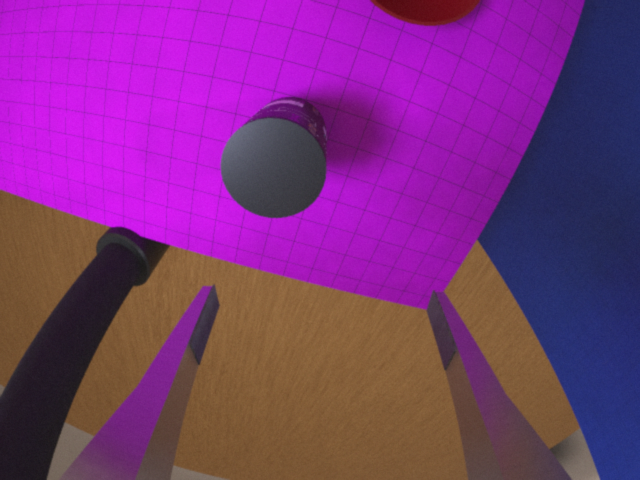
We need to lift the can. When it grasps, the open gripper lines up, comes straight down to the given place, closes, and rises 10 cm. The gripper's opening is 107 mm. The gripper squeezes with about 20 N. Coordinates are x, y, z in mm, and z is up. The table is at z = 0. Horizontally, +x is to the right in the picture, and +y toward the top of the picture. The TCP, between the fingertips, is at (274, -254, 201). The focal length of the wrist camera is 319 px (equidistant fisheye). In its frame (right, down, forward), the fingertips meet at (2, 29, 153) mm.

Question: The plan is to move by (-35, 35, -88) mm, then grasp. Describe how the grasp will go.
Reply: The fingers miss it, and close on air.

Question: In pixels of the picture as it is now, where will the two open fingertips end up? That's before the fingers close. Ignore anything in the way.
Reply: (198, 169) and (352, 170)

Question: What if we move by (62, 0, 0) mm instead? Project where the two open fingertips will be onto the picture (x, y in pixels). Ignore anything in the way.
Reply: (341, 298) and (528, 295)

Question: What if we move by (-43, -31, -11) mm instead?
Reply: (168, 315) and (341, 326)

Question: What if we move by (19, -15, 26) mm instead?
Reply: (248, 357) and (469, 356)

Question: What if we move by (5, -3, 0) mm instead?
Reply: (227, 300) and (436, 304)

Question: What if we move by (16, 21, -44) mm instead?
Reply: (258, 215) and (442, 221)

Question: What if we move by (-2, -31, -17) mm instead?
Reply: (232, 313) and (409, 318)

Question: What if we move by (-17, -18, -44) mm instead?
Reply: (216, 269) and (381, 274)

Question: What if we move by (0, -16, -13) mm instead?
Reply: (228, 300) and (418, 304)
